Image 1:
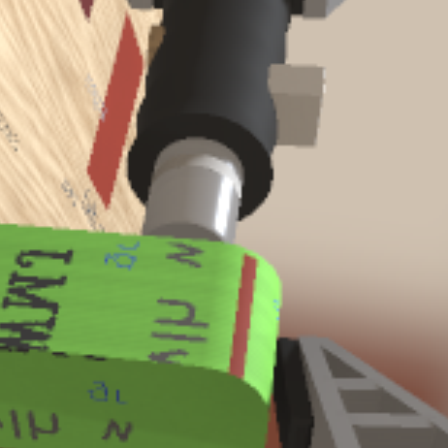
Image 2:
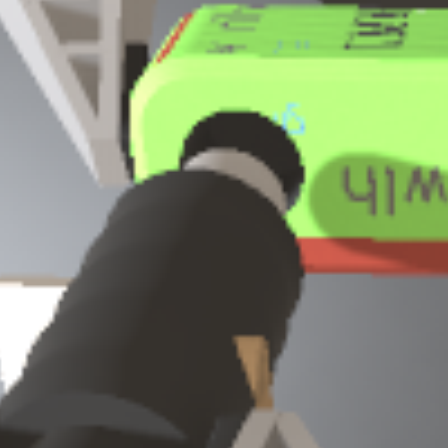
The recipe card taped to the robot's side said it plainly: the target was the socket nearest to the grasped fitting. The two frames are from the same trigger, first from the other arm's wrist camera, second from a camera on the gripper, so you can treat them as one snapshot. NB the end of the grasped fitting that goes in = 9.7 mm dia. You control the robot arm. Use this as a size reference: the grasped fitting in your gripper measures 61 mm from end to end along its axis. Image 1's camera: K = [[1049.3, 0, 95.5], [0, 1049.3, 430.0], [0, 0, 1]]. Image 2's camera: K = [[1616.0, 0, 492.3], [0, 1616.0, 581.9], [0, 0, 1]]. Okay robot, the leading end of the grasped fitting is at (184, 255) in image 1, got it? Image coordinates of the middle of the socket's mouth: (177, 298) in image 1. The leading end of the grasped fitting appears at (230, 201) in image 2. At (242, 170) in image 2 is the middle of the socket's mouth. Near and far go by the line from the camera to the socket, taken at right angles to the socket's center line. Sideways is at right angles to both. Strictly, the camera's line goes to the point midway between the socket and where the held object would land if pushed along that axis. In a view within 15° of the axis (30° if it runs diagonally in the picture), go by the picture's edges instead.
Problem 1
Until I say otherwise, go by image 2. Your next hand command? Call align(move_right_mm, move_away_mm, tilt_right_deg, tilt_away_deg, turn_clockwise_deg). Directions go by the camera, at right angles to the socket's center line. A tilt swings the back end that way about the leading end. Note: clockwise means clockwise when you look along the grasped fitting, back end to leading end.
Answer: align(-0.2, -0.3, 0, 0, 0)
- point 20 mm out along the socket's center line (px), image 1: (200, 163)
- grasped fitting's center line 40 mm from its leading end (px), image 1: (224, 25)
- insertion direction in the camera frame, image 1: [-0.17, 0.81, -0.56]
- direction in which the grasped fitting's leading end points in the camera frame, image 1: [-0.17, 0.81, -0.56]
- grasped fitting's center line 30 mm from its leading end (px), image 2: (155, 371)
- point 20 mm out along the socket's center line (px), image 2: (198, 267)
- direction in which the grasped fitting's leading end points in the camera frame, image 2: [0.05, -0.59, 0.81]
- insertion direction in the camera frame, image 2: [0.05, -0.59, 0.81]
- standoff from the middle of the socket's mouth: 6 mm
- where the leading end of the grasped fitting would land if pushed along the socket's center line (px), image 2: (242, 173)
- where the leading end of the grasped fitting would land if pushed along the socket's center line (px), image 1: (176, 300)
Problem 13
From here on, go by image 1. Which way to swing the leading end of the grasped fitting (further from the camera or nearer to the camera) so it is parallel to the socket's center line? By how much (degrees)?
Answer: 0°
